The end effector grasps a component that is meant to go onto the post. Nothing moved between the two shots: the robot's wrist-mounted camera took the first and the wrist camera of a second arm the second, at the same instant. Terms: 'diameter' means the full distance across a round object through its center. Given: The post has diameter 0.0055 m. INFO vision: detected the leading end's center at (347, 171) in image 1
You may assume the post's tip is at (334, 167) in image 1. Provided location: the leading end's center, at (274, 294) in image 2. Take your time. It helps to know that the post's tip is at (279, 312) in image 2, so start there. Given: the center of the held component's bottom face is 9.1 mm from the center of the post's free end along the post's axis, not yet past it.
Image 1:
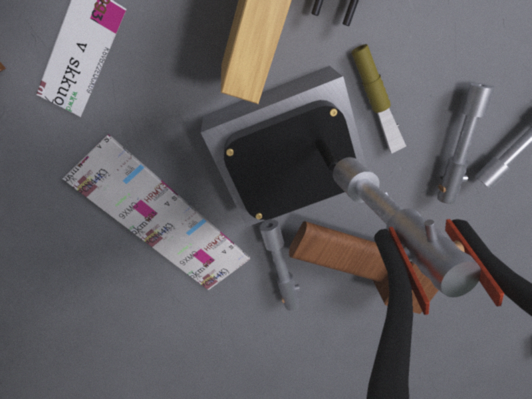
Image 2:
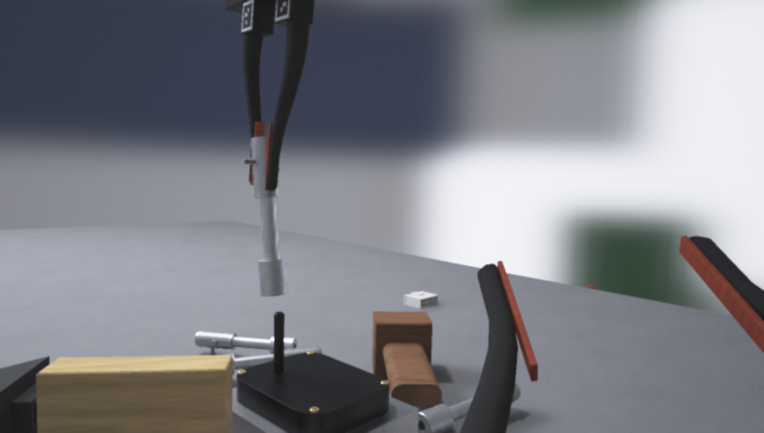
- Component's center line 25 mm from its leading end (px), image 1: (370, 194)
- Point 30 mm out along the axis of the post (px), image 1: (352, 197)
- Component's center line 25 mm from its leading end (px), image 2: (270, 246)
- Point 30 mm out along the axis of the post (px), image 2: (279, 255)
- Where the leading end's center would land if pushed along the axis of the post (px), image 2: (274, 311)
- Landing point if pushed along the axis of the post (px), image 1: (342, 163)
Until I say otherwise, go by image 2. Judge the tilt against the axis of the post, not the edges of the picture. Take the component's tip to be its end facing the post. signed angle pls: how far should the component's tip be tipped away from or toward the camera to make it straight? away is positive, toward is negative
+5°
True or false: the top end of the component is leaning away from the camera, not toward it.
True
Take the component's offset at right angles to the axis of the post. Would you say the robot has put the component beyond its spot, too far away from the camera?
Yes
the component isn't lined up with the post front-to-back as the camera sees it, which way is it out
back, away from the camera
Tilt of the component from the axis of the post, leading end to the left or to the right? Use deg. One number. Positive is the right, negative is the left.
+5
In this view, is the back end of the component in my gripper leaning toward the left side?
Yes
